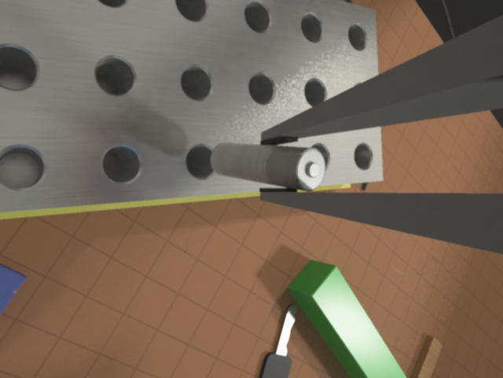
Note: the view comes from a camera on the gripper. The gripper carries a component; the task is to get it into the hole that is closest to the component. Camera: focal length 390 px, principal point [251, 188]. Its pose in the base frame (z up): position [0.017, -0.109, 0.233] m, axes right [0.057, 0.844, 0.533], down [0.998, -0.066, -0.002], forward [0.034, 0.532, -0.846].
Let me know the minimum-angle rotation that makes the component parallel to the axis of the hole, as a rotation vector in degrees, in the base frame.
[6, -8, 0]
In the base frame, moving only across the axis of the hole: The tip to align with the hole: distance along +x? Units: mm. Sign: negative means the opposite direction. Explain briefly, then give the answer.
Move down in the image ≈ -0.2 mm, along [1.00, 0.10, 0.00]
Move farther from the camera ≈ -3.2 mm, along [-0.10, 1.00, 0.00]
x: -0.2 × 1.0 + -3.2 × -0.1 = 0.1 mm
Answer: 0.1
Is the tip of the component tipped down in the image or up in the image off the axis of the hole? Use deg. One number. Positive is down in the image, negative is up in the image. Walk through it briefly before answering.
Tip at [224, 158]
50 mm back along its center line: [311, 169]
If it were straight, that would be at [299, 148]
The difference has a component of 23.3 px down in the image
At about 3.12 px/mm, that's 23.3 / 3.12 = 7.5 mm
Its tail end leans asin(7.5 / 50) = 9° that way, so its tip points up in the image
Answer: -9
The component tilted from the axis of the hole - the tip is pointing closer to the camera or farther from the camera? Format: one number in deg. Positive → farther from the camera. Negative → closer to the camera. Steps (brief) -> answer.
Tip at [224, 158]
50 mm back along its center line: [311, 169]
If it were straight, that would be at [299, 148]
The difference has a component of 11.2 px farther from the camera
At about 2.4 px/mm, that's 11.2 / 2.4 = 4.7 mm
Its tail end leans asin(4.7 / 50) = 5° that way, so its tip points closer to the camera
Answer: -5
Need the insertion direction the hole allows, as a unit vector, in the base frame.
[0.00, 0.00, -1.00]
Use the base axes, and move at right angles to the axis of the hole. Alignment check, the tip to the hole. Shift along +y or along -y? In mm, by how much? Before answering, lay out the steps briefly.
Move down in the image ≈ -0.2 mm, along [1.00, 0.10, 0.00]
Move farther from the camera ≈ -3.2 mm, along [-0.10, 1.00, 0.00]
y: -0.2 × 0.1 + -3.2 × 1.0 = -3.2 mm
Answer: 3.2 mm -y
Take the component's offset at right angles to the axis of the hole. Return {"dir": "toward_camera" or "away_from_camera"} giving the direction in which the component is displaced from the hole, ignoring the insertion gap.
{"dir": "away_from_camera"}
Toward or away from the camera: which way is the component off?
Away from the camera
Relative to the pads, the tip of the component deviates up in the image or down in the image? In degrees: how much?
7° up
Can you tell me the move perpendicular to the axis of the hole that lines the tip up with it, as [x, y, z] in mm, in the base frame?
[0.1, -3.2, 0.0]
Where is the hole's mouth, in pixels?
[201, 161]
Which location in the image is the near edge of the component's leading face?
[210, 161]
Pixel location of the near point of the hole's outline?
[186, 163]
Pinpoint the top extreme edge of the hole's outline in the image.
[199, 145]
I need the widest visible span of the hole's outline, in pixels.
33
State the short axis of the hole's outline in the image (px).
30
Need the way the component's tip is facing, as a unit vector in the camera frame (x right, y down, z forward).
[-0.62, -0.13, 0.77]
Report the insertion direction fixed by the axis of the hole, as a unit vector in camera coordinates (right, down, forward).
[-0.53, 0.00, 0.85]
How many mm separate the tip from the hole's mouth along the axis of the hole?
15.5 mm
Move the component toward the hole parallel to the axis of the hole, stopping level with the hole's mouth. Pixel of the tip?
[208, 161]
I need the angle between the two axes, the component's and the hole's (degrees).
10
